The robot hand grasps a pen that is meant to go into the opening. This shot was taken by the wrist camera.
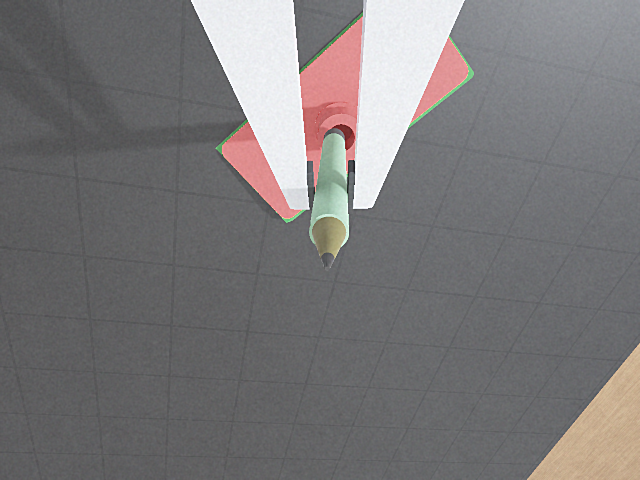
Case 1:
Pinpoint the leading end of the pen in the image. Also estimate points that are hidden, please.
[334, 138]

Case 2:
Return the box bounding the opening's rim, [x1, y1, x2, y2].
[327, 124, 354, 151]

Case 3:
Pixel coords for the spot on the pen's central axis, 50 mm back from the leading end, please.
[332, 167]

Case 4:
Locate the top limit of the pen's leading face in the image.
[334, 129]

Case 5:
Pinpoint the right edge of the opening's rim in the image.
[354, 138]

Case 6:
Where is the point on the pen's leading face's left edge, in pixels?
[325, 138]

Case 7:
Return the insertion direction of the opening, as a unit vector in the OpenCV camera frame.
[0.02, -0.43, 0.90]

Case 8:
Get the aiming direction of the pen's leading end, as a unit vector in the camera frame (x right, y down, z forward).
[0.04, -0.42, 0.90]

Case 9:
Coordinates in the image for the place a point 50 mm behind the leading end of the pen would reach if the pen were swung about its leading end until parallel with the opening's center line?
[335, 168]

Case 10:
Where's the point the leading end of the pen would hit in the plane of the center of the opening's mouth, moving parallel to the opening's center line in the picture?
[334, 136]

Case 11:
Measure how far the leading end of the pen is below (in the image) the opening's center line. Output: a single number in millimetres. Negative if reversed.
-1

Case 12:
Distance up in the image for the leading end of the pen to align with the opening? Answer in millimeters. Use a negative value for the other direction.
-1

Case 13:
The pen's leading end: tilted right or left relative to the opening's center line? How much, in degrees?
right, 1°

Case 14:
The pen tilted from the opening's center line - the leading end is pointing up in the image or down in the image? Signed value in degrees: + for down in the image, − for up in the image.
0
